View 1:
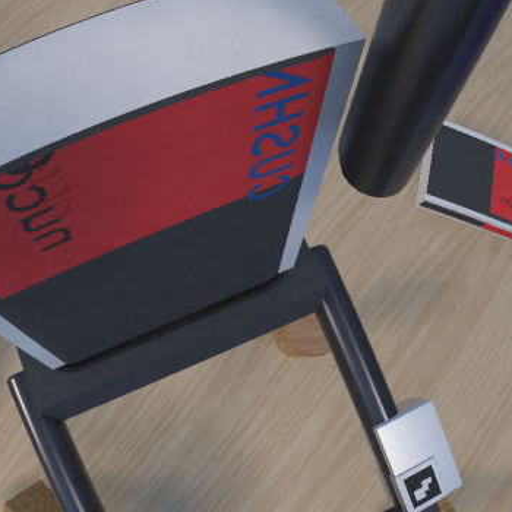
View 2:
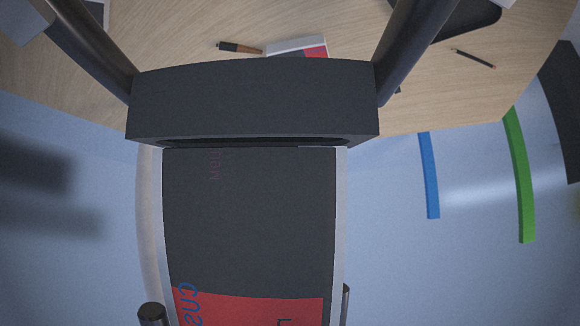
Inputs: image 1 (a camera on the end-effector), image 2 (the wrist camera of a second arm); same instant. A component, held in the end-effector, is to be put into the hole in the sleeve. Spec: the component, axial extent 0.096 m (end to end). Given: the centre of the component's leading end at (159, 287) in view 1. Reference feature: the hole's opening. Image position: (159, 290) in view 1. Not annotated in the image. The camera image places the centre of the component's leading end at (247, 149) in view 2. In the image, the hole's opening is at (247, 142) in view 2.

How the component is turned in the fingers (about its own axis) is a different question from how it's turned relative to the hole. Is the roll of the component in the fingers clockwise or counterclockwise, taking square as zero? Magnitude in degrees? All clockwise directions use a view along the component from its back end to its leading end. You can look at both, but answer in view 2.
23° counterclockwise
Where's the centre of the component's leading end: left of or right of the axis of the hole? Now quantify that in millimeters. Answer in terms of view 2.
0 mm
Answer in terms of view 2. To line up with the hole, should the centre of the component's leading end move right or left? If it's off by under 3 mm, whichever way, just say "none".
none
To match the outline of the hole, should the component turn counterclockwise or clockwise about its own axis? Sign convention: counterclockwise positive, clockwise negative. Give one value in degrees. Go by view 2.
0
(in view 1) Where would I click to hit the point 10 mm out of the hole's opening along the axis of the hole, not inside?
(156, 278)
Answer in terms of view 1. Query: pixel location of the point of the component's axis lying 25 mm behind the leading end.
(148, 255)
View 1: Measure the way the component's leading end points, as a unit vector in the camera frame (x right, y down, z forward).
[0.00, 0.27, 0.96]
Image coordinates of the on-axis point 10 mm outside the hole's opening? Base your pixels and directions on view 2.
(247, 166)
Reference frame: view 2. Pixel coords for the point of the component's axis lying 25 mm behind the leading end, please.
(247, 209)
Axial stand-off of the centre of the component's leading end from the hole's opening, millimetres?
3 mm
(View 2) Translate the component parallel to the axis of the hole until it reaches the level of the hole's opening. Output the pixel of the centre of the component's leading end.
(247, 142)
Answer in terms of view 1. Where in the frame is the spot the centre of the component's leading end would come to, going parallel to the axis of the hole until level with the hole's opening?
(160, 290)
